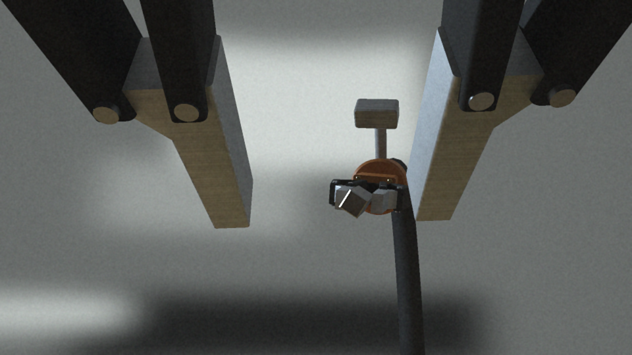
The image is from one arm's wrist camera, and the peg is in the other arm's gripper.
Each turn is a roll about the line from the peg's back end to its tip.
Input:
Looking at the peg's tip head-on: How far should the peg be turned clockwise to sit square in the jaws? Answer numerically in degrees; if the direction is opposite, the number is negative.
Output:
-28

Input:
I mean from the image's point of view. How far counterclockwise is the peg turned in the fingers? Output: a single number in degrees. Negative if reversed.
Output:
-28

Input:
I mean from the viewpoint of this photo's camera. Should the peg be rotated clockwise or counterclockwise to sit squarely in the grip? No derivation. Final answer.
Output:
counterclockwise

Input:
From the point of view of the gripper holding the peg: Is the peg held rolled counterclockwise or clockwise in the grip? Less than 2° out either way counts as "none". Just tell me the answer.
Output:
counterclockwise
